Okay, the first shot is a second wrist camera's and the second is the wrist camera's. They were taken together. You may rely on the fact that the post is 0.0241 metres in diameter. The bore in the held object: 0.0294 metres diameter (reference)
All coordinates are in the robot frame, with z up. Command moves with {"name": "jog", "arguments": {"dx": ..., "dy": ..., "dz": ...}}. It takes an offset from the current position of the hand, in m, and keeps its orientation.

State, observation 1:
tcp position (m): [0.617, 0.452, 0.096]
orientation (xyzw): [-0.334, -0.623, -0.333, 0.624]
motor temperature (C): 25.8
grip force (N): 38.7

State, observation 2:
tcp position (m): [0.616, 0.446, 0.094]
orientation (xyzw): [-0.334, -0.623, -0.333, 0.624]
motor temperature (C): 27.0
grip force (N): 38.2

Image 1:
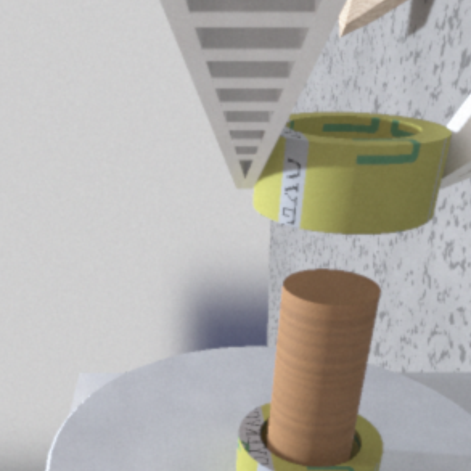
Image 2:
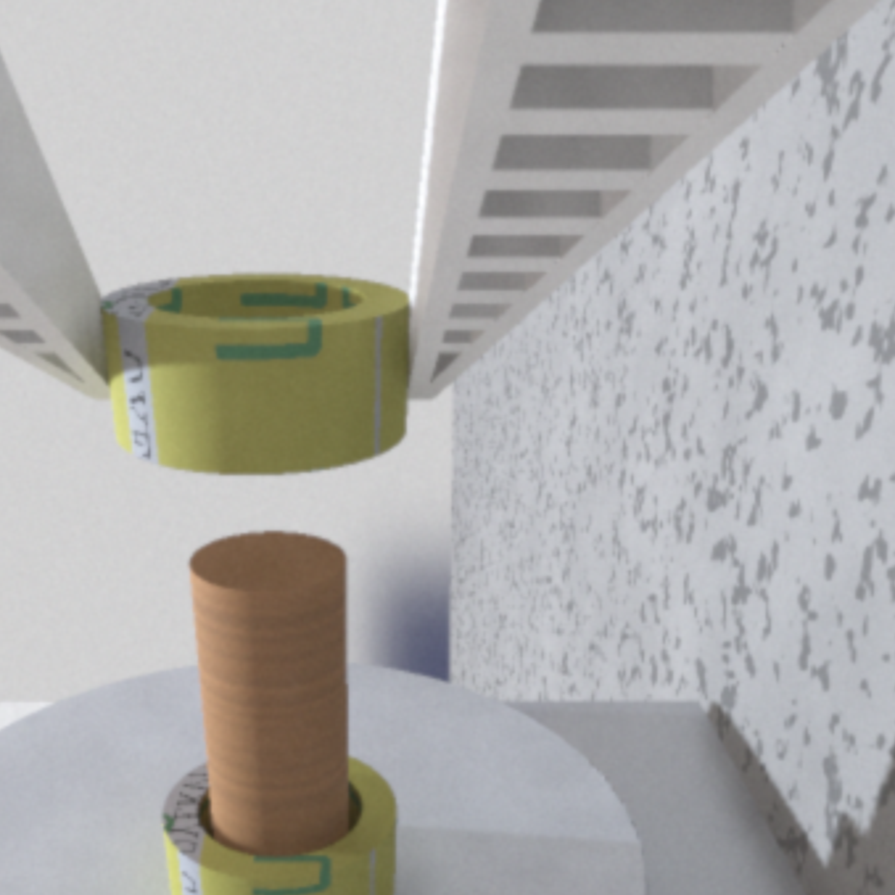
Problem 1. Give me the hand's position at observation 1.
[0.617, 0.452, 0.096]
